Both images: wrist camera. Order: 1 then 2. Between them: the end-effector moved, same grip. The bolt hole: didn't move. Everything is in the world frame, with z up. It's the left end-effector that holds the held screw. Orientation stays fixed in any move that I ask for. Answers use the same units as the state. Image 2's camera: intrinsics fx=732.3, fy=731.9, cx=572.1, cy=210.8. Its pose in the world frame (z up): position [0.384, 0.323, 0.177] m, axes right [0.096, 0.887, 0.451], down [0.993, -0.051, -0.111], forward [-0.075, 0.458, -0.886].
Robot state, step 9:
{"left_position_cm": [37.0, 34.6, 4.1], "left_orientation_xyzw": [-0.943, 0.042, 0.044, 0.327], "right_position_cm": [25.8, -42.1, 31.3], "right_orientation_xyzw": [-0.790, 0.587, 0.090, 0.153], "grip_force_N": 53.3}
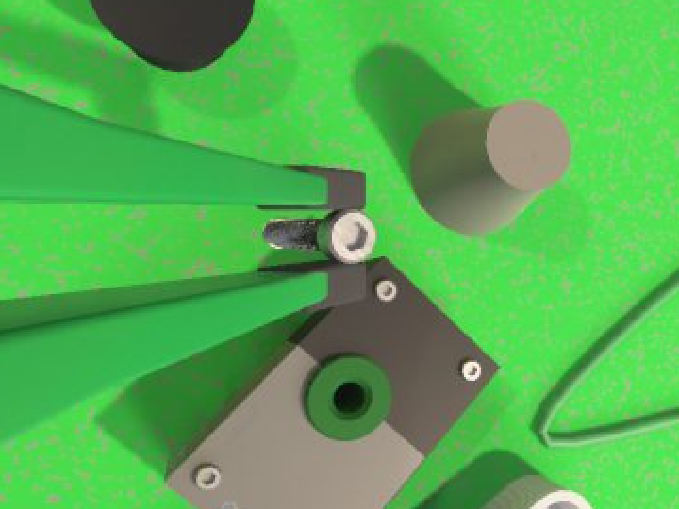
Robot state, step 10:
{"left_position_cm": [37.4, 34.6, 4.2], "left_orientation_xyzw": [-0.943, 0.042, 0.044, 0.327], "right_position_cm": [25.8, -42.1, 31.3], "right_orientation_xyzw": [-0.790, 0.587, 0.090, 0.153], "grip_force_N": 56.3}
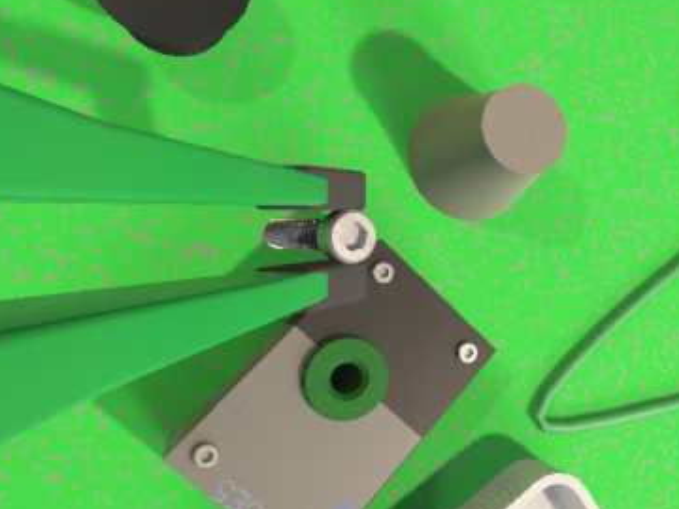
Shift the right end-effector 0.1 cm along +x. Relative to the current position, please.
[0.1, 0.0, 0.0]
